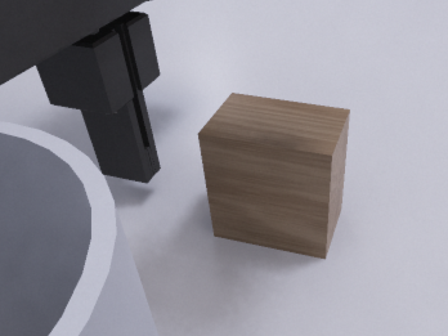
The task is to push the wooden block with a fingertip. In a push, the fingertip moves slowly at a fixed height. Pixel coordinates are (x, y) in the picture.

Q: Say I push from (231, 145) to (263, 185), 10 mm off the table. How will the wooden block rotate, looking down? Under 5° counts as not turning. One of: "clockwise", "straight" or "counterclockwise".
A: counterclockwise
